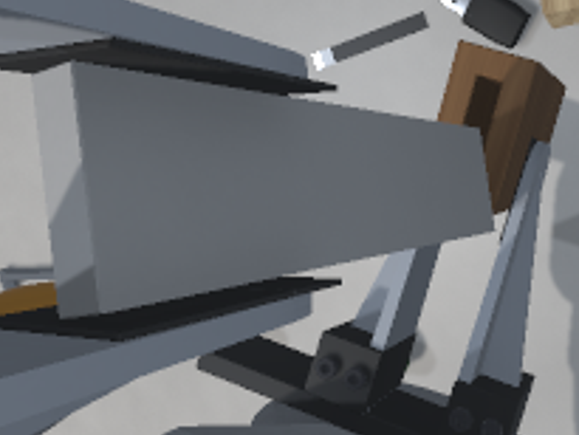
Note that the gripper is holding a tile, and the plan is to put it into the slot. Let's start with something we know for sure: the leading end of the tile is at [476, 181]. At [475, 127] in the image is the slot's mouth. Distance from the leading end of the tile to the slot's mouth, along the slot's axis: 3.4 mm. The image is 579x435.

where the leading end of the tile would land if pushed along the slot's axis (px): [480, 181]
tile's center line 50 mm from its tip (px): [328, 185]
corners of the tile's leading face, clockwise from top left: [456, 133], [480, 128], [495, 231], [472, 234]
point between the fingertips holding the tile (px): [280, 186]
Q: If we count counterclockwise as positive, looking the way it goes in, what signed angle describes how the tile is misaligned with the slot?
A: 27°
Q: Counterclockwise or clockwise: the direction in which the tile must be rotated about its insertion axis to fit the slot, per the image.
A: clockwise
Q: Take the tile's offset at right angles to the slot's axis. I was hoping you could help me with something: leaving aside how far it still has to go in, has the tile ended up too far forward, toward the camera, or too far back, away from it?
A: forward
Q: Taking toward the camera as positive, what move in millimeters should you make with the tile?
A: -1.3 mm
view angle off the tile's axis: 26 degrees
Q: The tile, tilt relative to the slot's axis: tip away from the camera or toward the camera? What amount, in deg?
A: toward, 10 degrees
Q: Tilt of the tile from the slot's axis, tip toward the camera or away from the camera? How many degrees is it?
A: toward, 10 degrees
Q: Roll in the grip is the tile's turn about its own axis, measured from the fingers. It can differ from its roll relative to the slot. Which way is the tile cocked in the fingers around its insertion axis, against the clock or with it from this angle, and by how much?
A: Against the clock, 8°
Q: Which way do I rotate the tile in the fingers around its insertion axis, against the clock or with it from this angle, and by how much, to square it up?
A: With the clock, 8°
